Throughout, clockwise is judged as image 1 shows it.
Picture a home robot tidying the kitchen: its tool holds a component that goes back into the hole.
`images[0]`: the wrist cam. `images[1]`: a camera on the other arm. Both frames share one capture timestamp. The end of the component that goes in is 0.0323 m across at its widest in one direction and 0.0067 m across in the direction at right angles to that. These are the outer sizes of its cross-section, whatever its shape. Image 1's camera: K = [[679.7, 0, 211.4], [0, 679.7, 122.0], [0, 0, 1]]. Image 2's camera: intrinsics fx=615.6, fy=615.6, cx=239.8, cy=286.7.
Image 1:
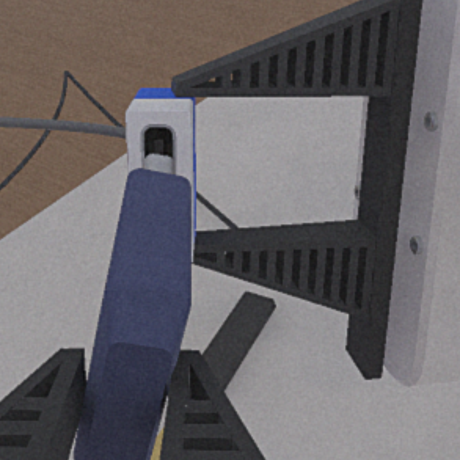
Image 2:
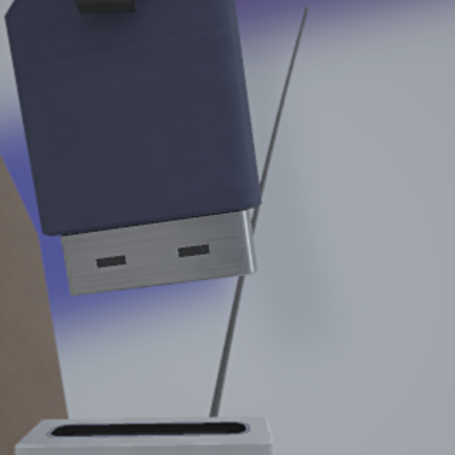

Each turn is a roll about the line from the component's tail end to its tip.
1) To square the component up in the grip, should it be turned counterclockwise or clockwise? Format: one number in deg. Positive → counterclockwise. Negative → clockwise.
13.3
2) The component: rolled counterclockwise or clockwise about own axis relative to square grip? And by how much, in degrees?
Clockwise, 13.3°
